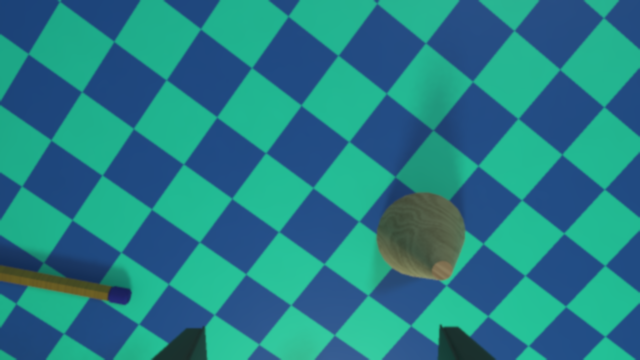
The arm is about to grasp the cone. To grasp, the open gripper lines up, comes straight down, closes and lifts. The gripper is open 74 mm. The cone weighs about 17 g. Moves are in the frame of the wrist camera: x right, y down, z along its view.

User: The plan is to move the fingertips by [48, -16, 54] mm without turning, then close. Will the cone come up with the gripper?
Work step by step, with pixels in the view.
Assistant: Open fingertips: [346, 265] and [518, 264]
Their height above the table: 39 mm
Way in: clear.
The fingers overlap it by 5 mm from their tips.
Width at the pads: 12 mm
Once gripped, the pads press on it about 20° from head-on.
Weight: about 17 g
Center of mass: [426, 244], 0 mm horizontally from the middle of where it's gripped
The pads can hold that.
Answer: Yes

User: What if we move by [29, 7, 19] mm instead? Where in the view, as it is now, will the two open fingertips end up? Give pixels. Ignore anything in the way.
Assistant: [299, 344] and [506, 343]

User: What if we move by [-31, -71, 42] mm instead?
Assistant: [155, 134] and [337, 133]

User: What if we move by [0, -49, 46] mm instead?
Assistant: [232, 187] and [411, 186]
